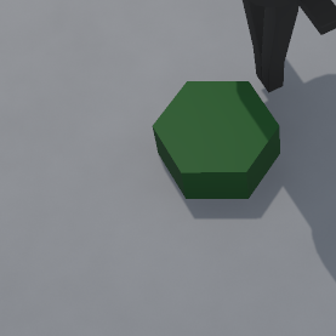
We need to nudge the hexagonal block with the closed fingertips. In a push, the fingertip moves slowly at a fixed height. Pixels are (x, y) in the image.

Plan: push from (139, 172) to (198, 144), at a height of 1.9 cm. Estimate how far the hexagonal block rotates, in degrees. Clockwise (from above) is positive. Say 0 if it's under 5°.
0
